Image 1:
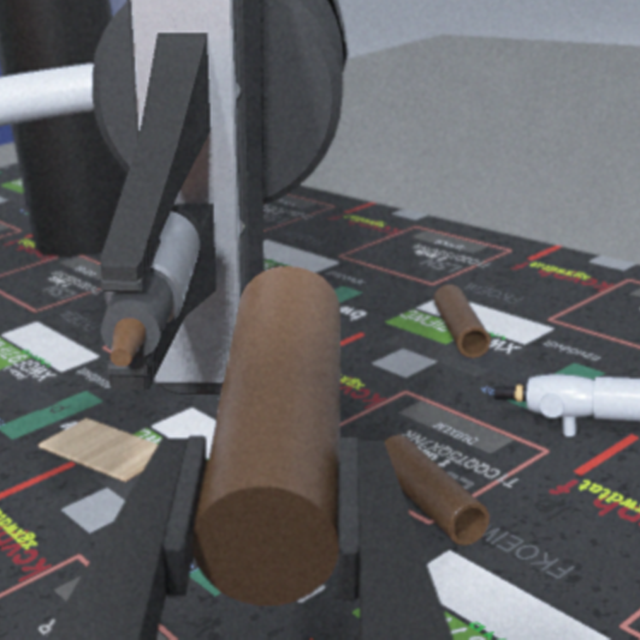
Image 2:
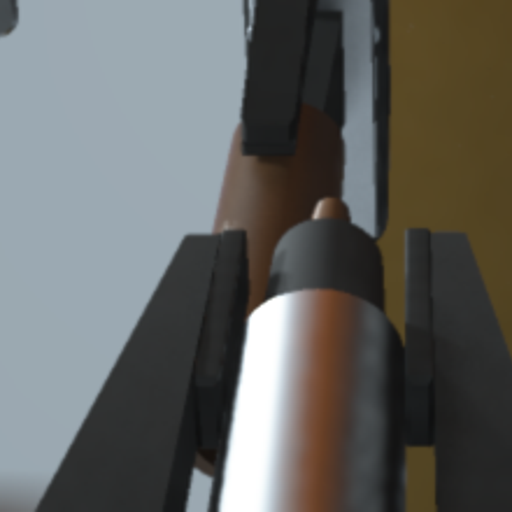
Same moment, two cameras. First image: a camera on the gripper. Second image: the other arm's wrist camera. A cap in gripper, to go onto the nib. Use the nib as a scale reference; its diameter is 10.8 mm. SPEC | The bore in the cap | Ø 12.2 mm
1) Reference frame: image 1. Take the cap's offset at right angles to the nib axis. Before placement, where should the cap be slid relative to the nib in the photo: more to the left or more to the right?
It should be slid more to the left.

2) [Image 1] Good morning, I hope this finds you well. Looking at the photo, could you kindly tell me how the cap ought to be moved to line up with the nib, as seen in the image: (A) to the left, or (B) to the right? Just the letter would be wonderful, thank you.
A

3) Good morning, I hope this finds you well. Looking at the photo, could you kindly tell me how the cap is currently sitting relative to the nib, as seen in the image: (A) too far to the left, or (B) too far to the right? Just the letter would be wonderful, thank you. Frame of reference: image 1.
B

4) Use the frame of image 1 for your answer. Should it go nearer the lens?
No
